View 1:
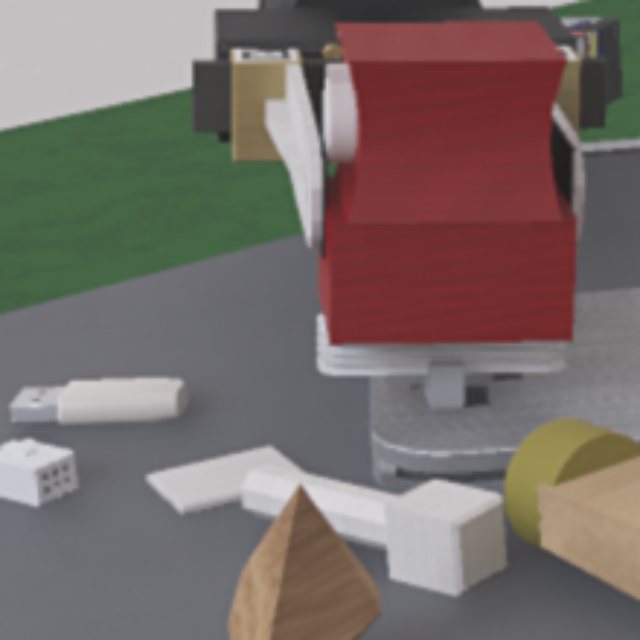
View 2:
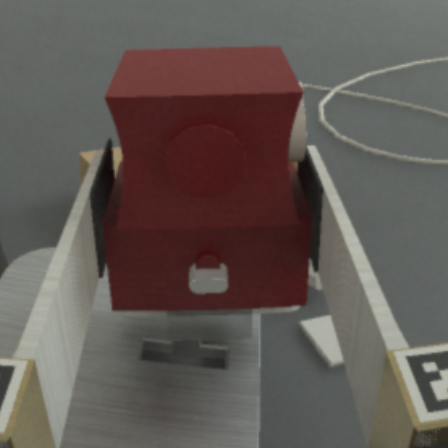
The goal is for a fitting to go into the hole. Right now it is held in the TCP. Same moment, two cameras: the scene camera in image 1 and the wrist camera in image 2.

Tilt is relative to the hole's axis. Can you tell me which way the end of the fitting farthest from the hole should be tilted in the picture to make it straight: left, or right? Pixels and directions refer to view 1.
Left
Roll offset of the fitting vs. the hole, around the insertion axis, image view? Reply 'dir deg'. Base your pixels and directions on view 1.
ccw 5
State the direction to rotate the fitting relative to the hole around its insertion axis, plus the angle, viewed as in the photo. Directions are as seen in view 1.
clockwise, 5°
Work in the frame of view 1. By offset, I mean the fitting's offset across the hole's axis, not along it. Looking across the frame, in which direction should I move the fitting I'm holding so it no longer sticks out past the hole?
To the right.
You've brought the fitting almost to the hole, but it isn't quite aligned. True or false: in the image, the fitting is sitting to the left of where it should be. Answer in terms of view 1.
True
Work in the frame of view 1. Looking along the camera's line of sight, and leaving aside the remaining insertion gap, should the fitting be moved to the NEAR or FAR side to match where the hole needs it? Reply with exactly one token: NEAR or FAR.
FAR
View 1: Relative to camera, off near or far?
Near
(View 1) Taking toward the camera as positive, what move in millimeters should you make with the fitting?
-7.7 mm
